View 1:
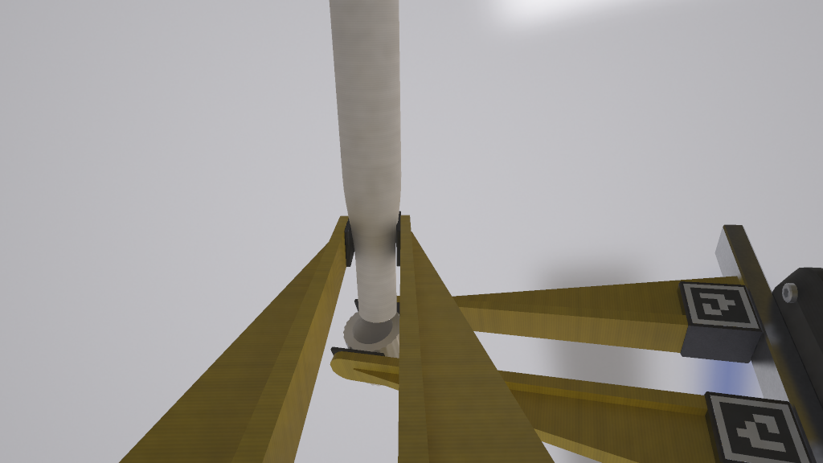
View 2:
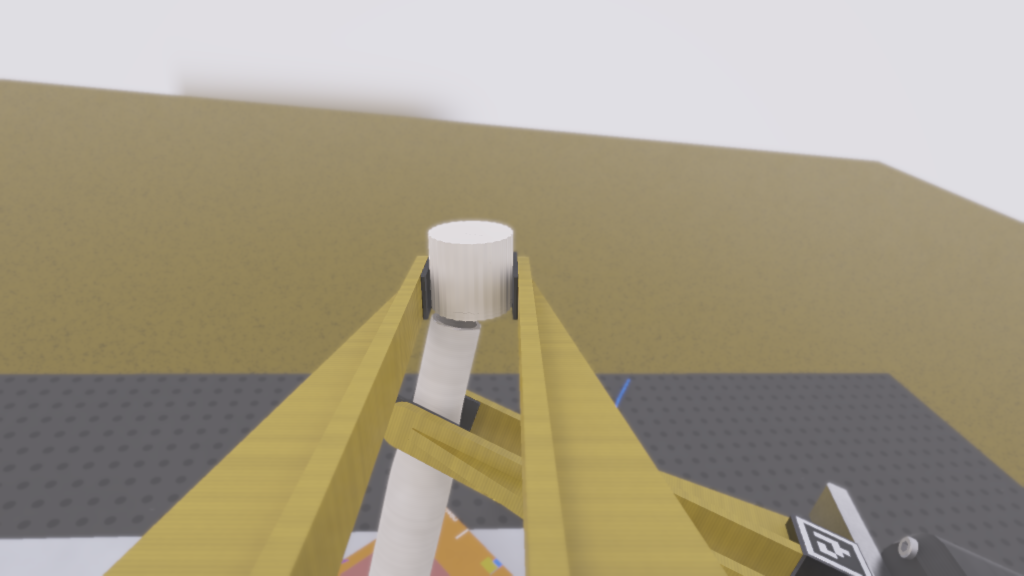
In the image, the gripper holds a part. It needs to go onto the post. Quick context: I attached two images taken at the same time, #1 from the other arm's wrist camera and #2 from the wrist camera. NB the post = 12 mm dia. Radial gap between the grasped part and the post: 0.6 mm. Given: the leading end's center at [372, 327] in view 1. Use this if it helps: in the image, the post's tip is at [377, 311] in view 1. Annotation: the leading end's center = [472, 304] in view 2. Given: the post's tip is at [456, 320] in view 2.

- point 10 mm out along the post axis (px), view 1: [379, 336]
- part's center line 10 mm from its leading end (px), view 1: [379, 347]
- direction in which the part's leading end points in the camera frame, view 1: [-0.18, -0.78, -0.60]
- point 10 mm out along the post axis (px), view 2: [465, 280]
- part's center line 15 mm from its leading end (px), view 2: [471, 243]
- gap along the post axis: 4.4 mm
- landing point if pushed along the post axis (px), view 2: [468, 321]
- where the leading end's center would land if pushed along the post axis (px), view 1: [371, 316]
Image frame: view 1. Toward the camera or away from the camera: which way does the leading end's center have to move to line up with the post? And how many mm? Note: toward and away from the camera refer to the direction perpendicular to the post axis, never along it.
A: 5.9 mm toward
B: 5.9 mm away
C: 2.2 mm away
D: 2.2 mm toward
C
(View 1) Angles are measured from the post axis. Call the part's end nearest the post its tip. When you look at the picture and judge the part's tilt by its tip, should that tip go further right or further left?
The tip should go further right.
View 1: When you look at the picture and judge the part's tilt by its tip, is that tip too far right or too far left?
The tip is too far left.
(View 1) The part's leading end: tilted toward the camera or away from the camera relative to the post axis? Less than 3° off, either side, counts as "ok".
toward
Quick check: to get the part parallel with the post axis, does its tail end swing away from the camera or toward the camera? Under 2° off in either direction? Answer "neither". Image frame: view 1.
toward
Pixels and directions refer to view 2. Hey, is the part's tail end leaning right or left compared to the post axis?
left
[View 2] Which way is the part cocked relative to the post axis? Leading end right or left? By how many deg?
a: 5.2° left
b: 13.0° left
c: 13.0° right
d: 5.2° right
c
